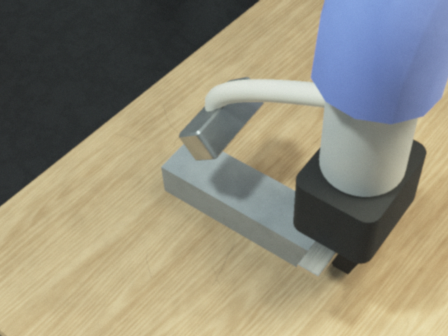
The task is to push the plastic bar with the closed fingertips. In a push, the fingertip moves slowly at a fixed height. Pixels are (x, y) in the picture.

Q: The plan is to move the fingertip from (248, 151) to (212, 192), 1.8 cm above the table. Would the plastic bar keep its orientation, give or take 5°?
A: No.
